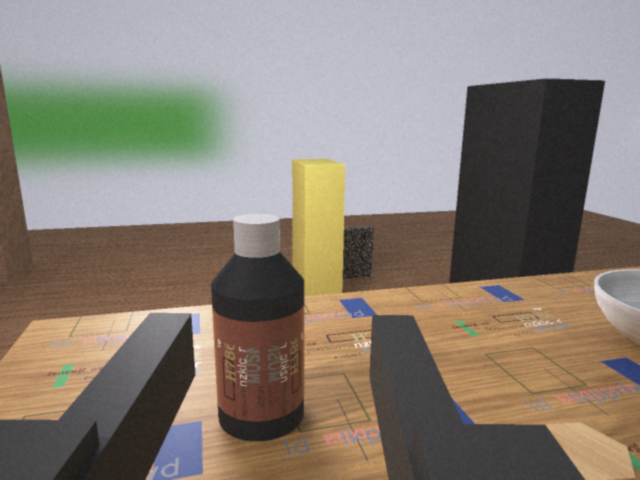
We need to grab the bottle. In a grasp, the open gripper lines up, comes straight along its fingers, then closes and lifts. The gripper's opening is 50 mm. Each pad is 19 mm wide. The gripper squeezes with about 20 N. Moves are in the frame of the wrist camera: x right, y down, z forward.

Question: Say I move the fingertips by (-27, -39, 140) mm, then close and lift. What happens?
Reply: It slips out as the fingers close.

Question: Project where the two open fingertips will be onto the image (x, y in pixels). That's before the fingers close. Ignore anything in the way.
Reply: (214, 223) and (298, 224)

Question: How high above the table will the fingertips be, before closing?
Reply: 136 mm
